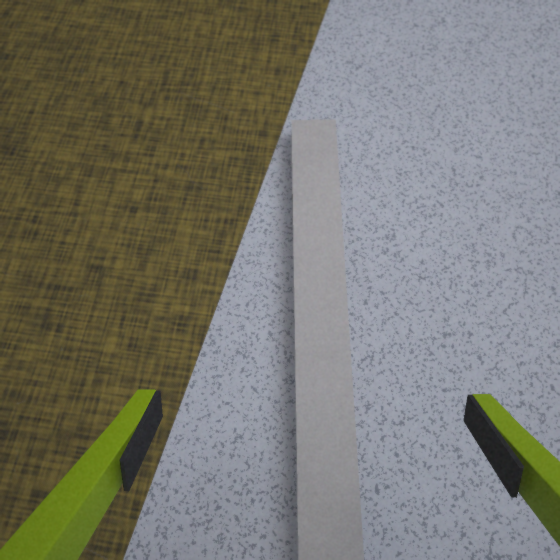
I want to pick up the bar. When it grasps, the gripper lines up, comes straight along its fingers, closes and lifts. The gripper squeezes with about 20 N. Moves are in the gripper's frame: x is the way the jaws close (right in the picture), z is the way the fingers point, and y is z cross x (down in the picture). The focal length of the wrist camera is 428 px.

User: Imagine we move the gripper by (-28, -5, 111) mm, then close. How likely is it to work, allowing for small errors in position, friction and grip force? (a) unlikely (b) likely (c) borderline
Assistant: c

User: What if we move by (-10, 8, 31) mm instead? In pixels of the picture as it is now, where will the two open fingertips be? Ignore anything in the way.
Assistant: (160, 378) and (411, 382)

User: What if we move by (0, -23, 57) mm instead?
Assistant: (191, 291) and (423, 293)
